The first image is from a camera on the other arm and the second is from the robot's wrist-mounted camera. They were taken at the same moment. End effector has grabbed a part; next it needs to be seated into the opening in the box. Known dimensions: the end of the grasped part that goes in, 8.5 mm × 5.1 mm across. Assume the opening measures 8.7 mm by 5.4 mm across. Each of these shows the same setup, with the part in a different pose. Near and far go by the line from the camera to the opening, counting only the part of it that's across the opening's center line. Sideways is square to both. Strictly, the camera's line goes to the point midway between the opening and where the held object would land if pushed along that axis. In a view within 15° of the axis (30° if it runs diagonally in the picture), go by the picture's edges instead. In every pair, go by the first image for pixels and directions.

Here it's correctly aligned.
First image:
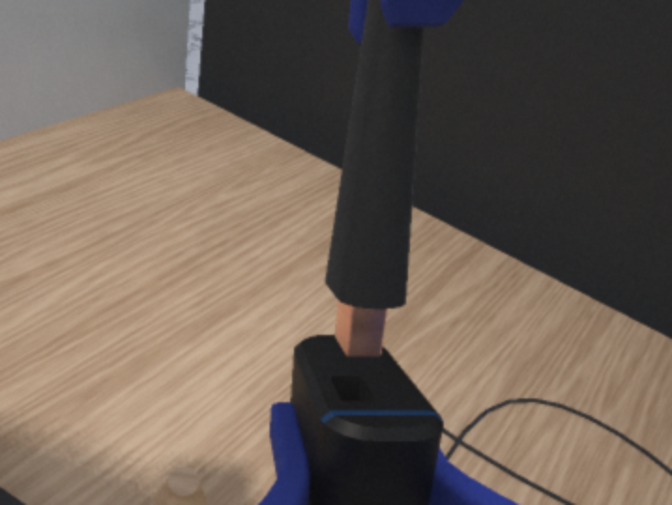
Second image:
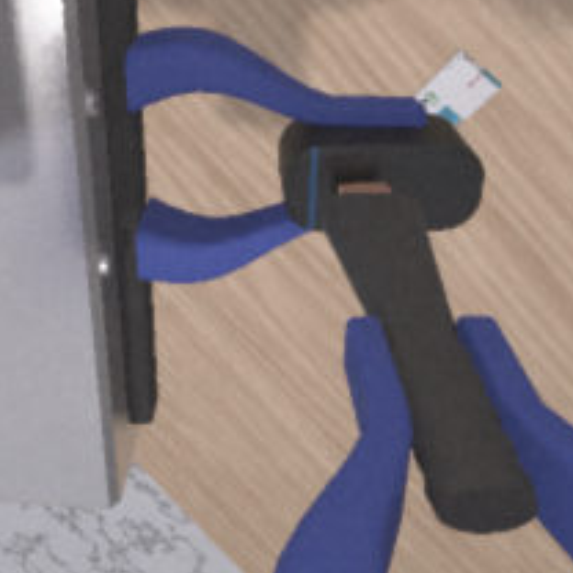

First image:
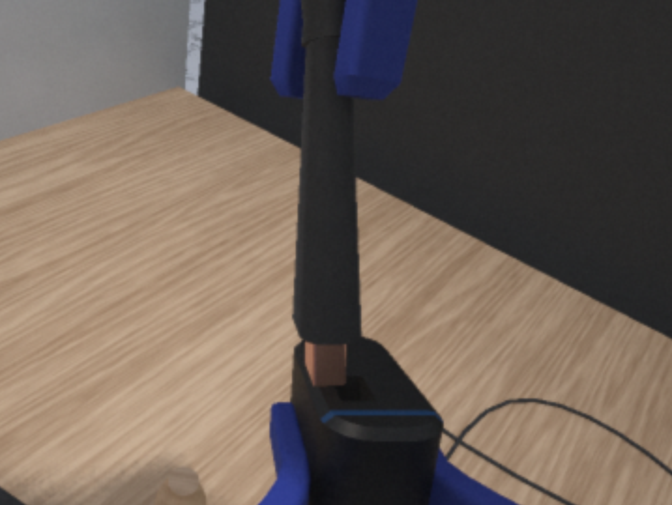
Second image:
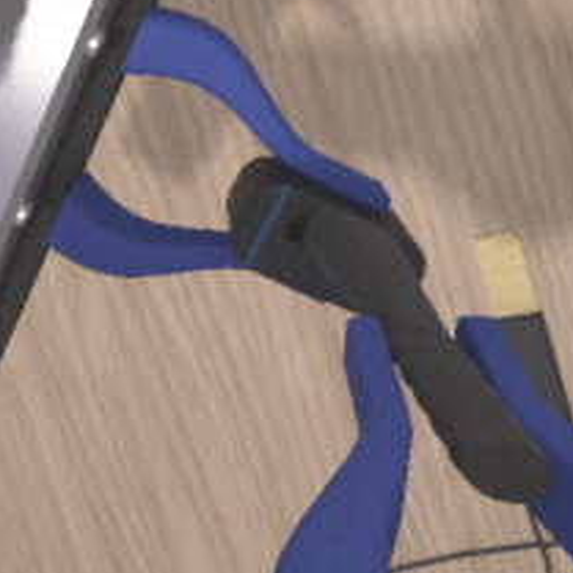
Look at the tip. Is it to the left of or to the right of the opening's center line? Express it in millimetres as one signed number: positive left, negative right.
4.4

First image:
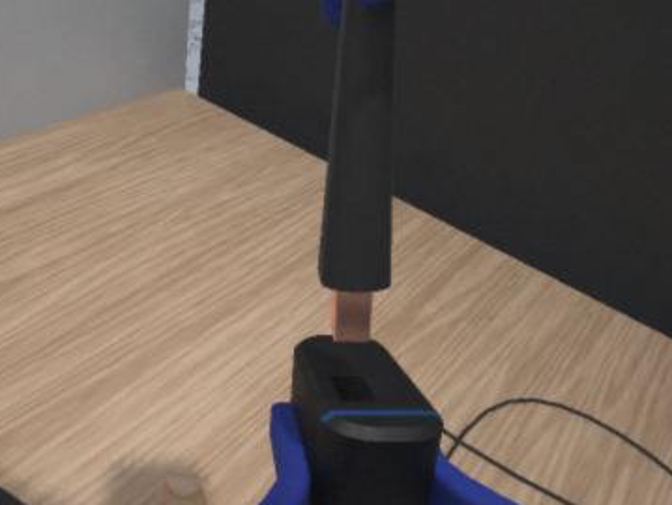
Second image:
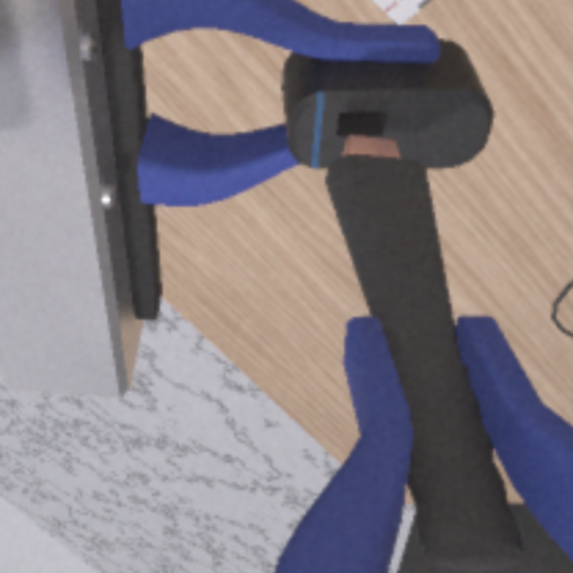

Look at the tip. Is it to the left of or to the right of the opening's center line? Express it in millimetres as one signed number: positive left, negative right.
1.4

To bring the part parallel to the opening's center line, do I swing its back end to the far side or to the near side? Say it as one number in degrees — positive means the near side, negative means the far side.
-1

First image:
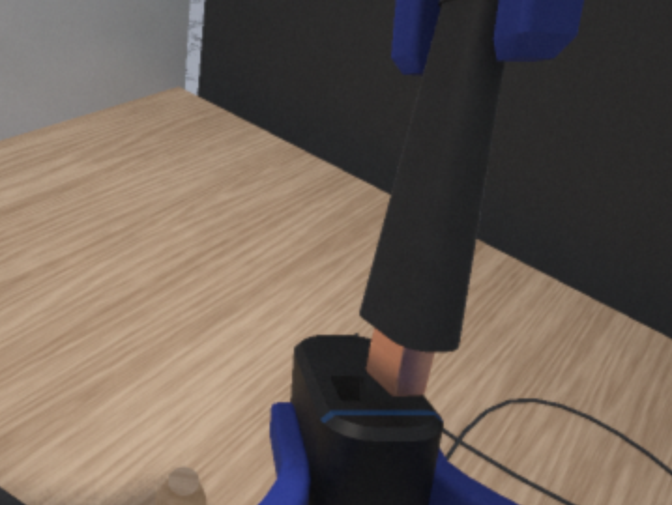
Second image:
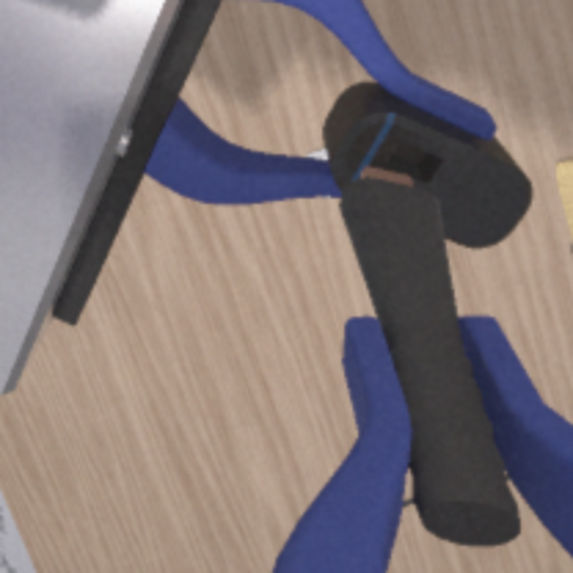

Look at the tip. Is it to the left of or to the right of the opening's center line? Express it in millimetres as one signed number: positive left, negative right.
-5.9

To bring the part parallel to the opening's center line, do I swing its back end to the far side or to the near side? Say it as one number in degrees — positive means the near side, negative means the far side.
0

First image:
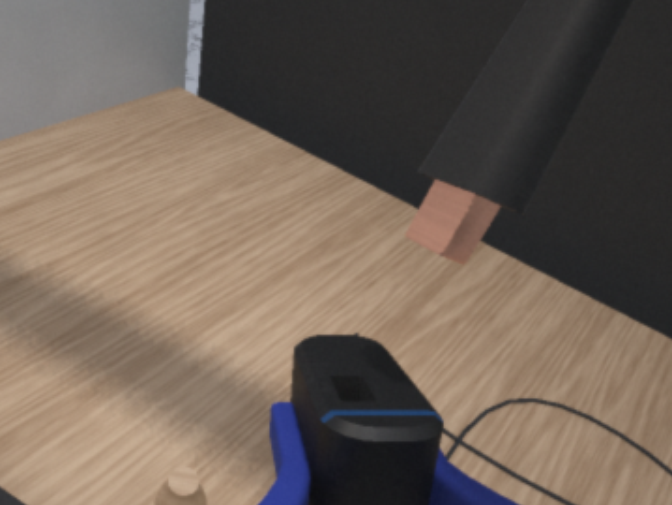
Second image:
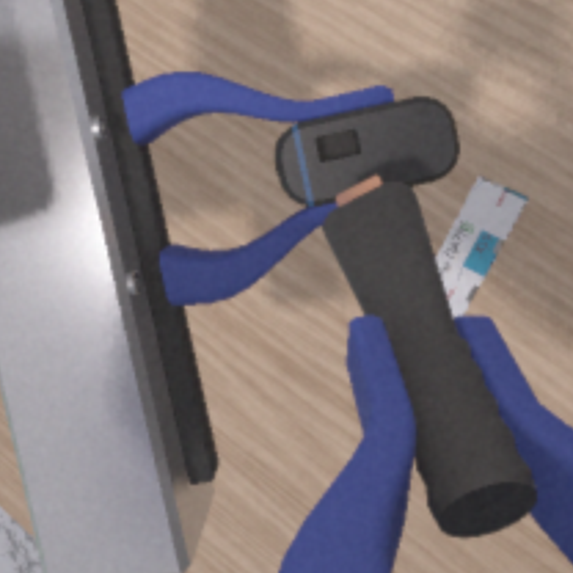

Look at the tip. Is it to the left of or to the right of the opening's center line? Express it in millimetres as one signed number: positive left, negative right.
-8.8
